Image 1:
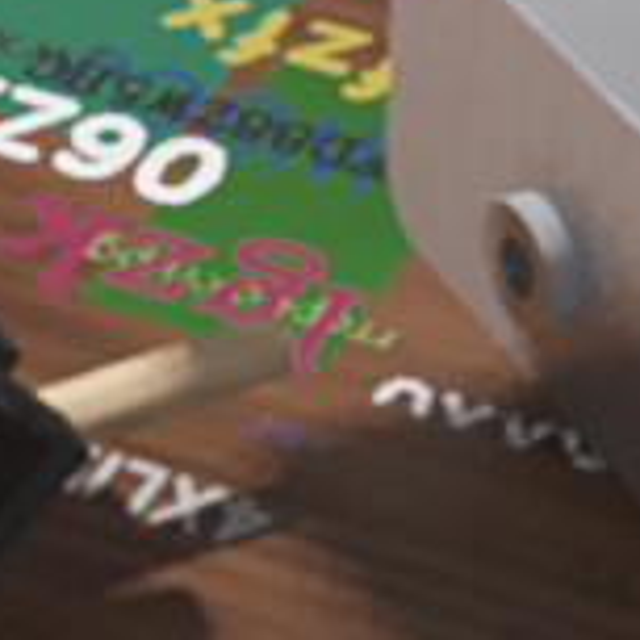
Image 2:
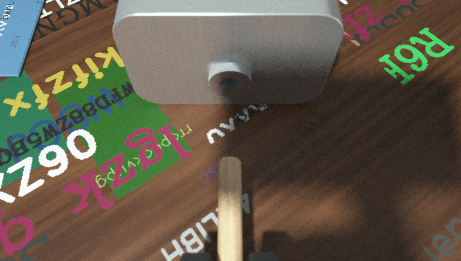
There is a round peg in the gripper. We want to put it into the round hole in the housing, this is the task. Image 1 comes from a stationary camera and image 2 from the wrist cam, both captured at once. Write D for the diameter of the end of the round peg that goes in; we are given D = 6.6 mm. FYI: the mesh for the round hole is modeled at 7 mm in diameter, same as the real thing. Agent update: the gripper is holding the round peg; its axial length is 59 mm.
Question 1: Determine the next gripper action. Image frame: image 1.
It's lined up and straight, so slide it straight in.
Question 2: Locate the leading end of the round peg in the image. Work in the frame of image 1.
(285, 341)
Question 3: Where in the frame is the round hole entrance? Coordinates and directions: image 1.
(516, 268)
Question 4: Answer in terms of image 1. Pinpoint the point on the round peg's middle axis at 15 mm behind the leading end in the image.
(154, 387)
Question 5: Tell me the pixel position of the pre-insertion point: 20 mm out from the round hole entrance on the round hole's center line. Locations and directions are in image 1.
(349, 320)
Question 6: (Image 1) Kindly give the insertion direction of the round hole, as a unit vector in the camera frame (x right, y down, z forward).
[0.89, -0.18, 0.42]
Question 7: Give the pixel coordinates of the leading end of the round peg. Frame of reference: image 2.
(229, 159)
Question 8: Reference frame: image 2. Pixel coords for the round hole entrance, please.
(230, 84)
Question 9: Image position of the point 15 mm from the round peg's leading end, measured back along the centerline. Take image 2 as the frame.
(230, 209)
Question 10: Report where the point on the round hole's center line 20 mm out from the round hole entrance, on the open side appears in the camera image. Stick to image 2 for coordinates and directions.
(230, 137)
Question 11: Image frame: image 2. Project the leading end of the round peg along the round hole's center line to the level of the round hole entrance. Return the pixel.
(229, 84)
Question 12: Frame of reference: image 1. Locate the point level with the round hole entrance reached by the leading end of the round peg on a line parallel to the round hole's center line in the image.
(516, 268)
